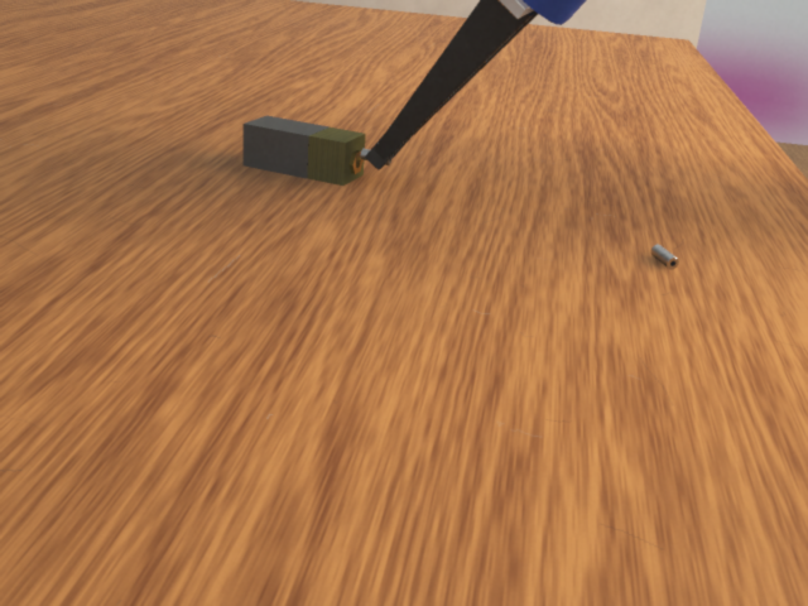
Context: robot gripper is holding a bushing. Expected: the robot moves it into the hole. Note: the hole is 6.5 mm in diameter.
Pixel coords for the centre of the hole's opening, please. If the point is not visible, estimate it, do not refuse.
[358, 162]

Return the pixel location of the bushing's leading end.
[362, 153]

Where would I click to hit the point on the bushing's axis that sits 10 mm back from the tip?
[379, 157]

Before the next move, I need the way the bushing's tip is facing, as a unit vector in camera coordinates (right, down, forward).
[-0.94, -0.25, 0.22]

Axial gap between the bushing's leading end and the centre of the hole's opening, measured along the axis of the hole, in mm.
1.4 mm

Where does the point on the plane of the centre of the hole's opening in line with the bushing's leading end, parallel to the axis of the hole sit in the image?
[360, 153]

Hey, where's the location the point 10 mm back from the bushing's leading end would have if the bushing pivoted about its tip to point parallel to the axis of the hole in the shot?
[378, 156]

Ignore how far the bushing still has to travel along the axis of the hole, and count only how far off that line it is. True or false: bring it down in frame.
True

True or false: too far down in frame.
False
